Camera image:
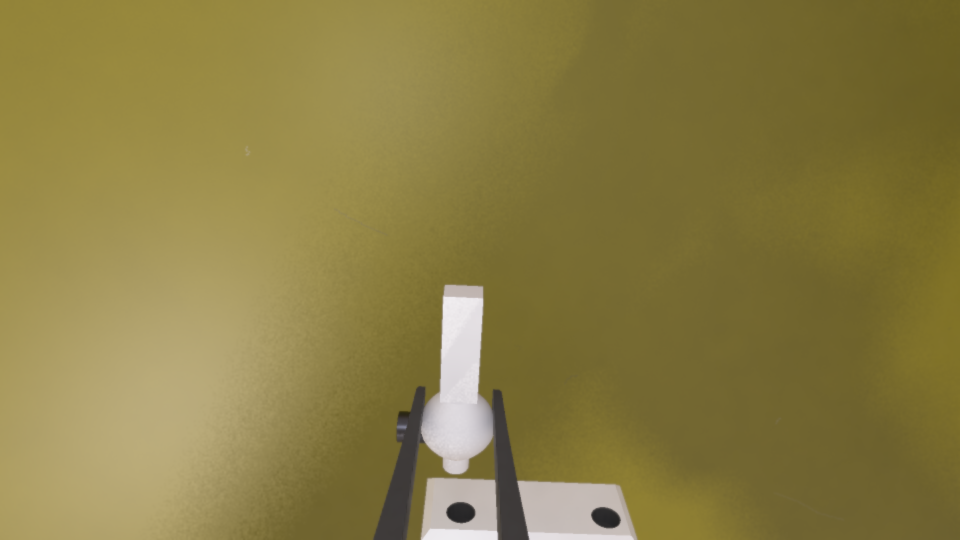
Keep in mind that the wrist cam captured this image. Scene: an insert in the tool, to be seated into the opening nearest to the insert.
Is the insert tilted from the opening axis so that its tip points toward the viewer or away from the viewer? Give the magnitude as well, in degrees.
0°

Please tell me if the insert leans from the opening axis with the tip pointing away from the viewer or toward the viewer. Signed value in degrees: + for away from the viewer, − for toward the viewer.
0

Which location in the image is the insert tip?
(455, 465)

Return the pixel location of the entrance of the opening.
(460, 512)

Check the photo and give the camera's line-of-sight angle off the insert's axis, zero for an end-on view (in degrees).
51

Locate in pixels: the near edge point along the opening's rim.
(460, 522)

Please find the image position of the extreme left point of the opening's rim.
(447, 511)

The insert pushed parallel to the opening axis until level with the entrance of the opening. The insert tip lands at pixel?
(453, 512)

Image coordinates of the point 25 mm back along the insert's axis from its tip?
(459, 384)

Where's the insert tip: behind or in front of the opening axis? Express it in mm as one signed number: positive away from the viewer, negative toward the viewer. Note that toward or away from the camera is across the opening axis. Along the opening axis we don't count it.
0

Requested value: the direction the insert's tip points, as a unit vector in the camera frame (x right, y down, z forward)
[-0.05, 0.93, 0.35]
